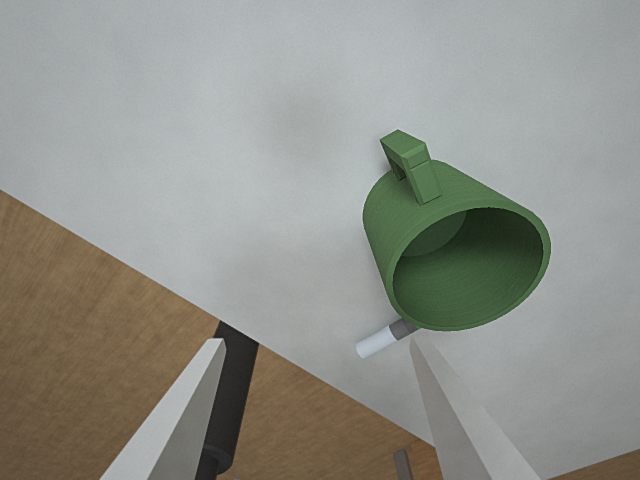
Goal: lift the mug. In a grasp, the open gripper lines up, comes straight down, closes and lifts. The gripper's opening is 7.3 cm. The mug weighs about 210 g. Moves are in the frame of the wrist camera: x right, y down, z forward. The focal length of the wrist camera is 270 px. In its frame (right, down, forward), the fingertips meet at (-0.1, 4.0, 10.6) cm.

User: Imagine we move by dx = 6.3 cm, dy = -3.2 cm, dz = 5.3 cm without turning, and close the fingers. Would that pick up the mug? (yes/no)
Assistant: yes

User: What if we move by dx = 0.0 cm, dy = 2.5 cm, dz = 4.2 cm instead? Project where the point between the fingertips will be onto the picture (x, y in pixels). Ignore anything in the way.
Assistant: (318, 359)

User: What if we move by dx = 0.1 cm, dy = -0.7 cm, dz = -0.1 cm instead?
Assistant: (321, 325)
